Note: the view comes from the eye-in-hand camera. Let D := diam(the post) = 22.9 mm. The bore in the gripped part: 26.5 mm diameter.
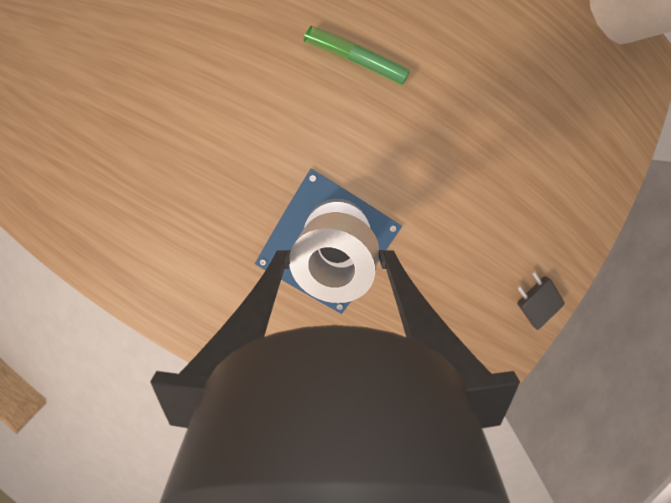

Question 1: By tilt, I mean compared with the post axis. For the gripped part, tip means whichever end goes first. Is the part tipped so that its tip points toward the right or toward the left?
Its tip points toward the right.
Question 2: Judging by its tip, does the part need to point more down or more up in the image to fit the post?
down
